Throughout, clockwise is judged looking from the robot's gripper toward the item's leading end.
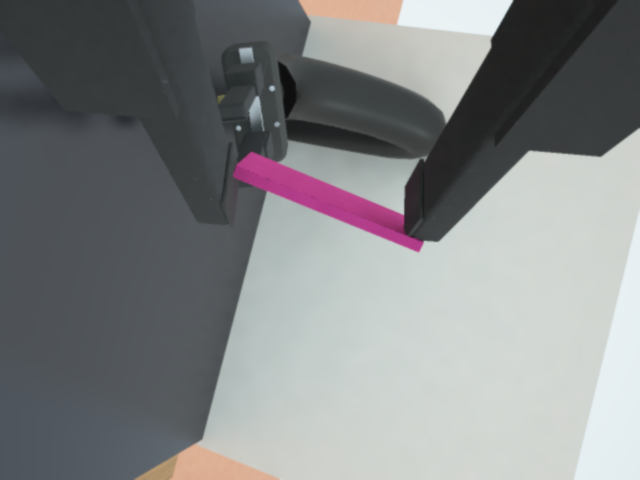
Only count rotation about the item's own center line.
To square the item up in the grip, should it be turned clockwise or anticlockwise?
Anticlockwise
